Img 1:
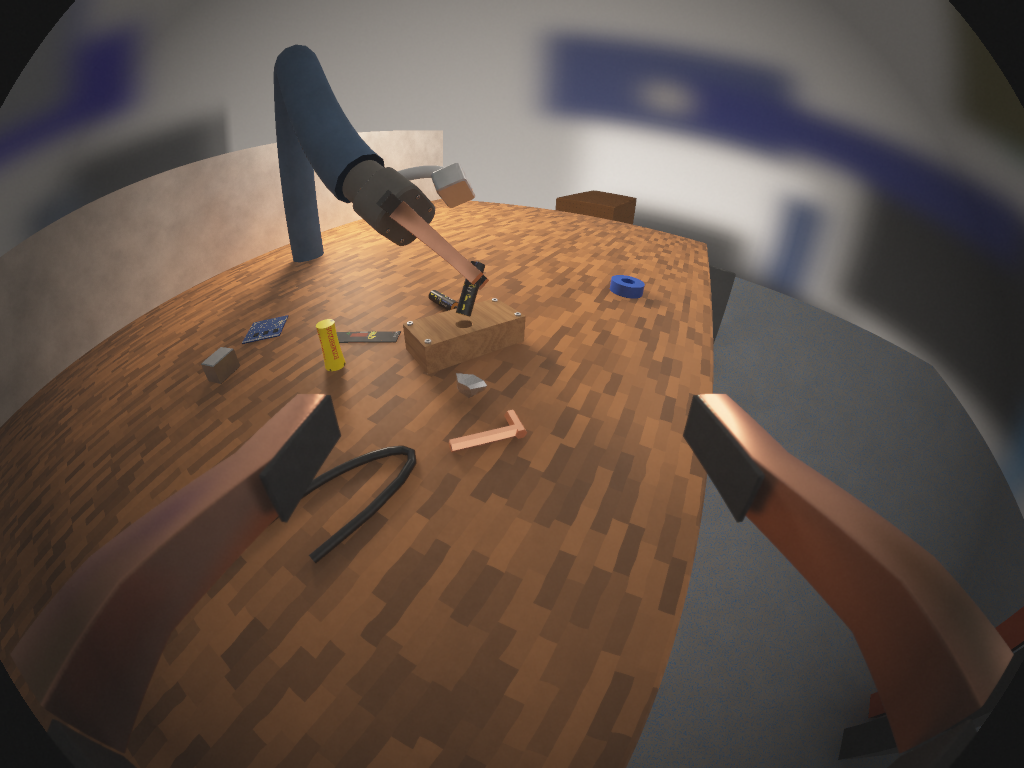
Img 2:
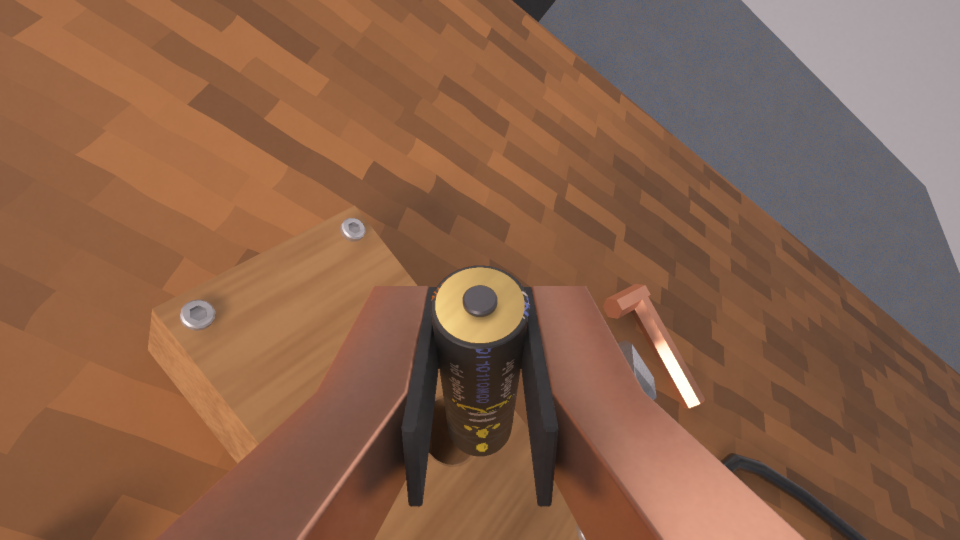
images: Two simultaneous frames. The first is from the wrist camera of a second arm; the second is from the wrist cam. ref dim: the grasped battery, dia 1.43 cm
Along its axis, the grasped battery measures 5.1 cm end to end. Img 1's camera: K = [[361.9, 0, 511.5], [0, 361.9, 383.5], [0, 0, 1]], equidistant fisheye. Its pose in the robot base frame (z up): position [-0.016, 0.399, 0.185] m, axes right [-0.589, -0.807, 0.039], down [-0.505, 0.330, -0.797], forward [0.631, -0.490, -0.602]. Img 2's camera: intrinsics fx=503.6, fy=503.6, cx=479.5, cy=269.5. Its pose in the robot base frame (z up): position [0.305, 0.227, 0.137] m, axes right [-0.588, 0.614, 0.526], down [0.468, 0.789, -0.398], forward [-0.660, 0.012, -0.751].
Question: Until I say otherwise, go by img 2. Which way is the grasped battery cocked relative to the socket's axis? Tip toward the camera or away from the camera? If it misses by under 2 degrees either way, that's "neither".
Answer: away
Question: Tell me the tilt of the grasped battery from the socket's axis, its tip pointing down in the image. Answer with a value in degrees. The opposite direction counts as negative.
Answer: 19
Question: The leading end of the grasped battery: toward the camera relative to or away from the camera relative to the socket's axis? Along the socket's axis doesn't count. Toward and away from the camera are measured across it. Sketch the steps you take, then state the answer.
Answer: Img 2: tip at (479, 424), socket at (451, 429)
Img 1: tip at (463, 314), socket at (464, 323)
Let g be the gap along the axis, d the offset away from img 2's camera, and s the offset downward in img 2
s ≈ 0.8 mm
In img 2 it looks 6.3 mm out along the axis: 0.5 g + 0.86 d - 0.01 s = 6.3
In img 1 it looks 8.3 mm out along the axis: 0.89 g - 0.46 d - 0.02 s = 8.3
Solving: g = 10.1 mm, d = 1.5 mm
=> away
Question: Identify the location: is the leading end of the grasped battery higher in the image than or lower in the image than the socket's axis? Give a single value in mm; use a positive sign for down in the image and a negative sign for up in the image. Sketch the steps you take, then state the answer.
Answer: Tip at (479, 424), socket at (451, 429)
Gap along the axis ≈ 10.1 mm
Pushed straight in, it lands at (457, 431)
Its miss has a component of 3.5 px down in the image
Scale that way ≈ 4.37 px/mm
Offset = 3.5 / 4.37 = 0.8 mm
=> 0.8
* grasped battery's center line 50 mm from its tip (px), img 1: (478, 263)
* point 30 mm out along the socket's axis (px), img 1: (463, 294)
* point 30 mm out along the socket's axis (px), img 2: (527, 404)
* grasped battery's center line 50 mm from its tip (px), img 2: (479, 303)
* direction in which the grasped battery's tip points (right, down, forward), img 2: [0.00, 0.60, 0.80]
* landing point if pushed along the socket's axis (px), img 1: (463, 324)
